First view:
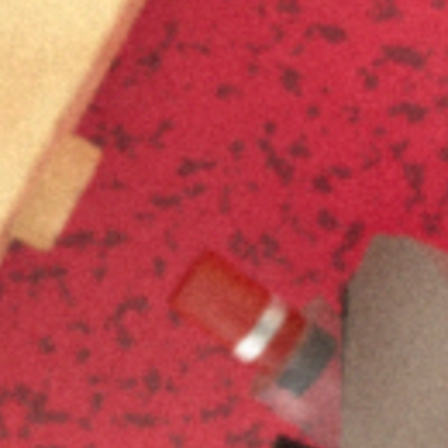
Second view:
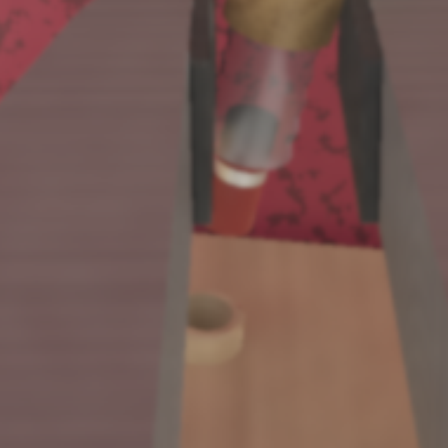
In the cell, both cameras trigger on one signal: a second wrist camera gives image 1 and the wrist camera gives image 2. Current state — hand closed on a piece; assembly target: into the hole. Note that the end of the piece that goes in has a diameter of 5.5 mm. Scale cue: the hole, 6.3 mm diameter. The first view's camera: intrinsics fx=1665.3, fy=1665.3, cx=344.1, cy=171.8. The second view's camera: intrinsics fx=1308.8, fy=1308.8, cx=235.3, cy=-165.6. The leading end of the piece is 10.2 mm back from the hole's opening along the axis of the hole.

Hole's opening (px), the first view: [75, 202]
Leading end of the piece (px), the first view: [187, 275]
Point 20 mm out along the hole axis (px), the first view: [306, 328]
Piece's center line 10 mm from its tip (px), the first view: [290, 350]
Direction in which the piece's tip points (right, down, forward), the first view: [-0.79, -0.59, -0.16]
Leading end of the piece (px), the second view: [225, 222]
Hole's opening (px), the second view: [203, 311]
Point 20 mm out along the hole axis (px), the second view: [221, 143]
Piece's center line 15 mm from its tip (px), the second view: [258, 96]
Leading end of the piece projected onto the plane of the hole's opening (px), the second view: [216, 304]
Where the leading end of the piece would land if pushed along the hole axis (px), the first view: [70, 212]

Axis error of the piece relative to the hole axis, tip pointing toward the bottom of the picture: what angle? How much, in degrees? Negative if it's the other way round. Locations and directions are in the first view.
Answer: -7.0

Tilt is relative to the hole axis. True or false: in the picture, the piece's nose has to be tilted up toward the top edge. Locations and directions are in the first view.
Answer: False

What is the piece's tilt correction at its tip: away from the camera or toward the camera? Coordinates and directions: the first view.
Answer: The tip needs 2.4° away from the camera.

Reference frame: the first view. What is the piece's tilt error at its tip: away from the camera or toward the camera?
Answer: The tip is off by 2.4° toward the camera.

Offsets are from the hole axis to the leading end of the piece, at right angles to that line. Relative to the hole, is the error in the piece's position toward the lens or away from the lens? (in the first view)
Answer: Away from the lens

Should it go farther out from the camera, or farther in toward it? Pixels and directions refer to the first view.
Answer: Farther in toward the camera, 1.8 mm.
